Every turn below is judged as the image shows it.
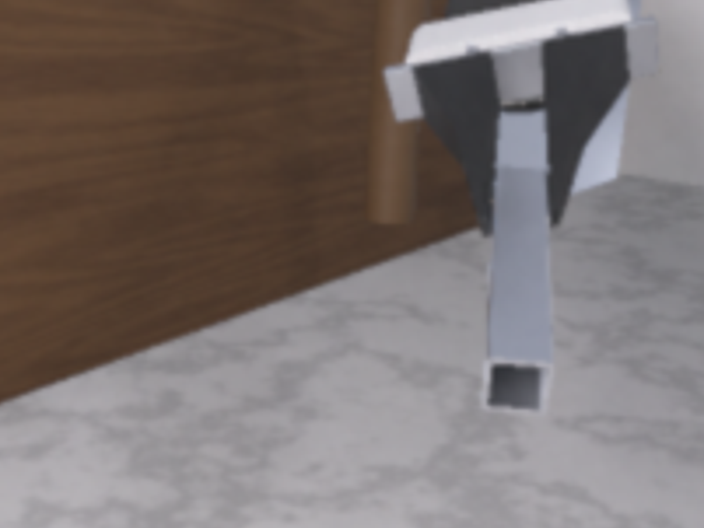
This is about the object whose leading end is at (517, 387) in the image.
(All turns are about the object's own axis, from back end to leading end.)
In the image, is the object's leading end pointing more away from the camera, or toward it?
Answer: toward
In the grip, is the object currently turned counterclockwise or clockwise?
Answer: clockwise
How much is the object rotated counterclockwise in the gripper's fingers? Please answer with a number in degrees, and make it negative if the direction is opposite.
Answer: -15
